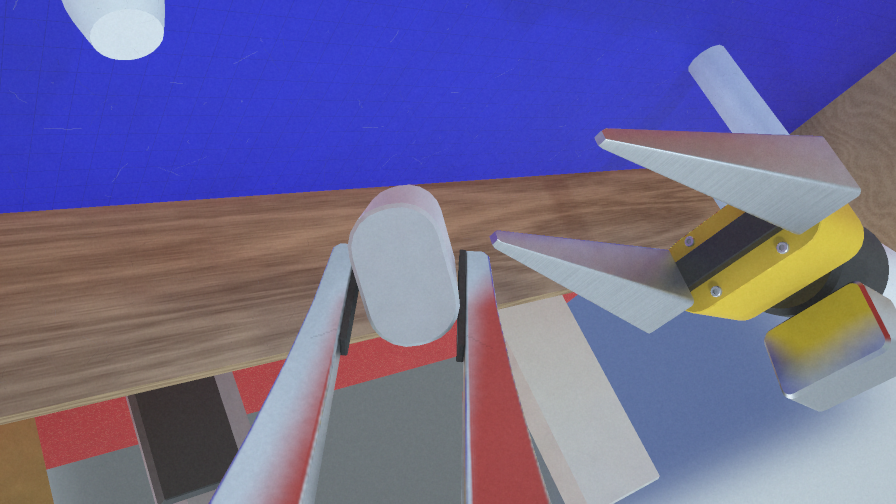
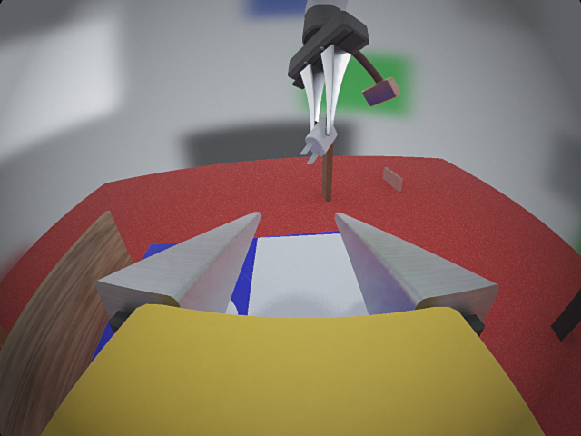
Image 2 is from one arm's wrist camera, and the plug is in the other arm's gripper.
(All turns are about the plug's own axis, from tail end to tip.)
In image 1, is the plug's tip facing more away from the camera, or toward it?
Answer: away
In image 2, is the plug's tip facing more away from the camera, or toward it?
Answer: toward
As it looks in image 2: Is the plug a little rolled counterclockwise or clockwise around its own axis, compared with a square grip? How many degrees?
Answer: clockwise, 19°
